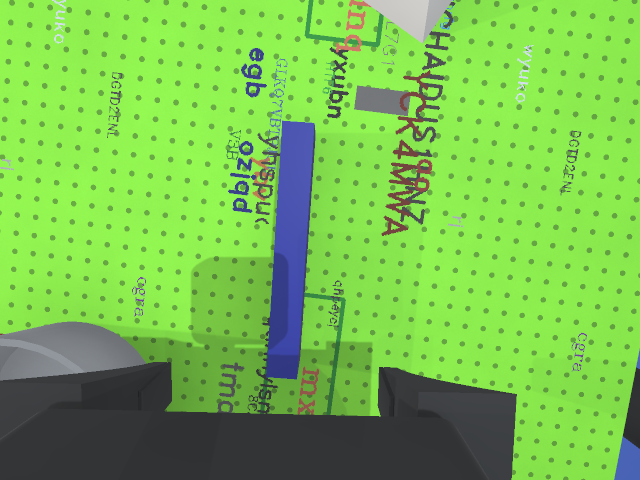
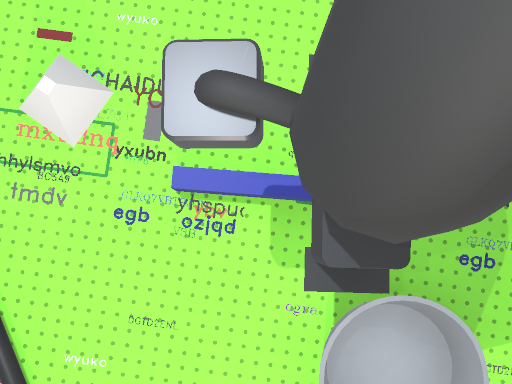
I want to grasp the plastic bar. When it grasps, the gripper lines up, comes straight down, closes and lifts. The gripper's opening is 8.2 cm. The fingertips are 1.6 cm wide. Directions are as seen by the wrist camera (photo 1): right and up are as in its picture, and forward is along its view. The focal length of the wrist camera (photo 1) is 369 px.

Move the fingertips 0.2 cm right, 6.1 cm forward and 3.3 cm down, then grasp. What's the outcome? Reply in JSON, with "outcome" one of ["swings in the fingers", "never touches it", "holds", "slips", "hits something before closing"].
{"outcome": "never touches it"}

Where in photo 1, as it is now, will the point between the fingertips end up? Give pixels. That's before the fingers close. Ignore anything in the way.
(292, 399)

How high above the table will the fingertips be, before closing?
1.7 cm

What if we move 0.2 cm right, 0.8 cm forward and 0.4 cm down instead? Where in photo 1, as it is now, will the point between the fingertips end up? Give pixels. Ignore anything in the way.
(281, 385)

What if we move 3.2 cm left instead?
(194, 383)

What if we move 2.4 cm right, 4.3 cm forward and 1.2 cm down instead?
(331, 374)

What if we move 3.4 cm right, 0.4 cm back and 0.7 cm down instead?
(362, 405)
